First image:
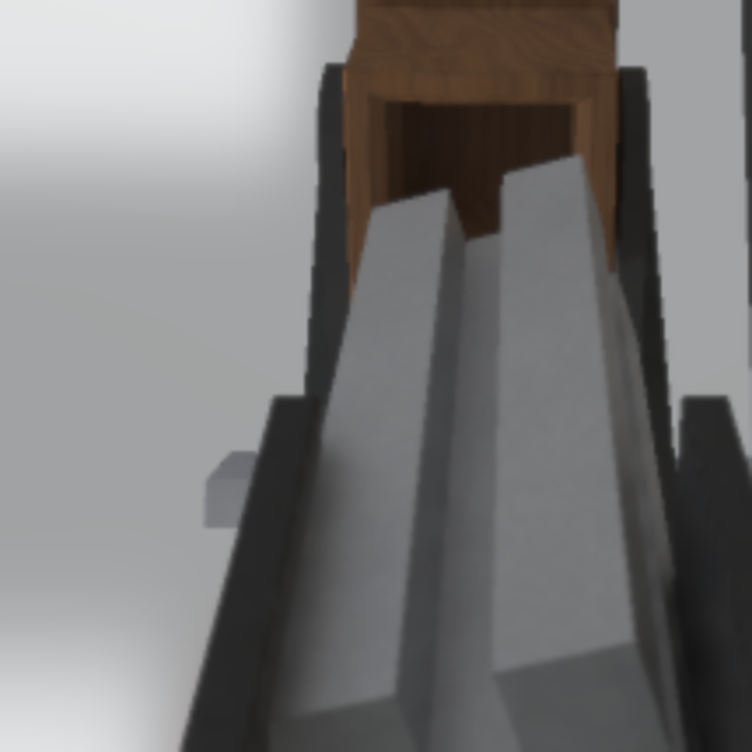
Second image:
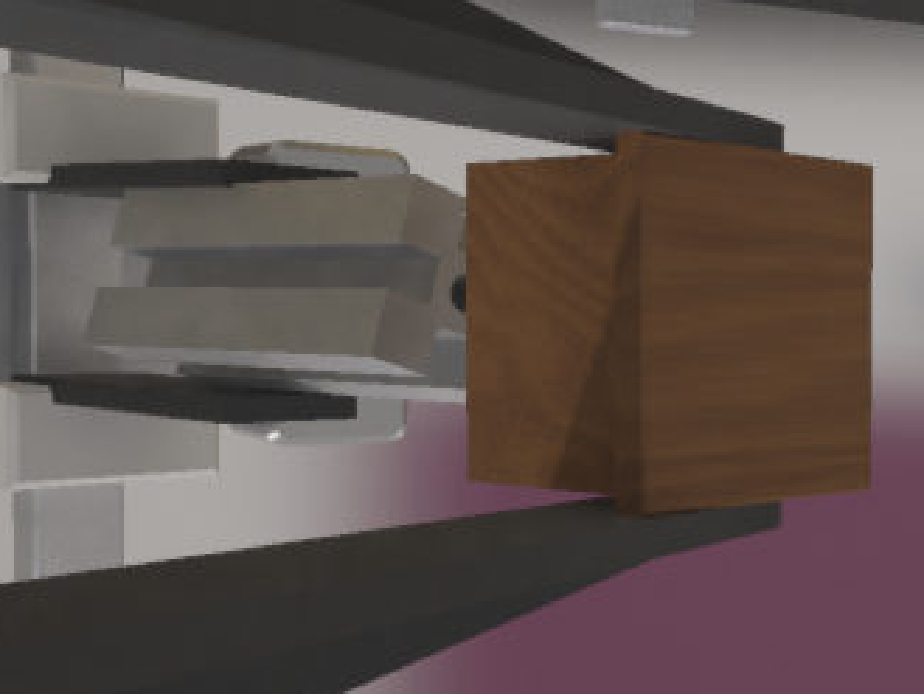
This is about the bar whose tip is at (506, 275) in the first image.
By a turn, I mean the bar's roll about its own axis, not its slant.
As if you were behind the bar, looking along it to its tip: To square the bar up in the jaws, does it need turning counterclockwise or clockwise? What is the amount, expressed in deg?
Clockwise, 17 degrees
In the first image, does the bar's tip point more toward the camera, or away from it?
Away
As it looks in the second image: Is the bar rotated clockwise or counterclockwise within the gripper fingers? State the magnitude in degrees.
Clockwise, 17 degrees
